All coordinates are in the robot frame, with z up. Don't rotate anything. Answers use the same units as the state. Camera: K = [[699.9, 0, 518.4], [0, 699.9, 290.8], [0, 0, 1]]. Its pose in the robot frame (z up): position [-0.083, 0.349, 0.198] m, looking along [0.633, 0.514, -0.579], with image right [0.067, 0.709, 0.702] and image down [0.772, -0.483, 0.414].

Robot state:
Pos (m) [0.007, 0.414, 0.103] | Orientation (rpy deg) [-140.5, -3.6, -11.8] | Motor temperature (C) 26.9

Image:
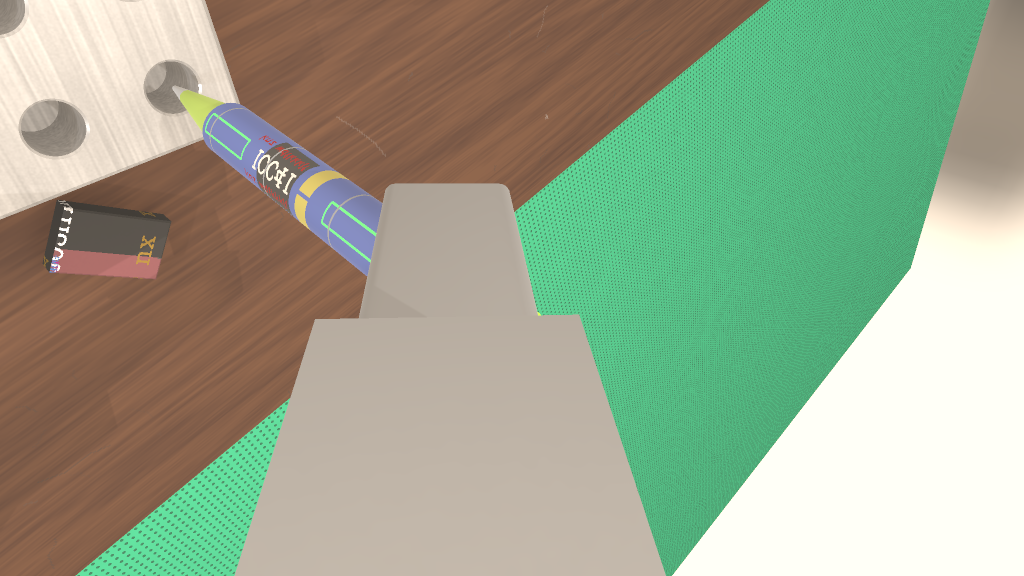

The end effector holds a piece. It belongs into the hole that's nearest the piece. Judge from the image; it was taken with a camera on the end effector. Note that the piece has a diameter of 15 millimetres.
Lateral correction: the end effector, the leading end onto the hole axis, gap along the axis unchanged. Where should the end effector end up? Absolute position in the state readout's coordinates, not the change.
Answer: [0.007, 0.414, 0.103]

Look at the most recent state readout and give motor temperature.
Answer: 26.9 C
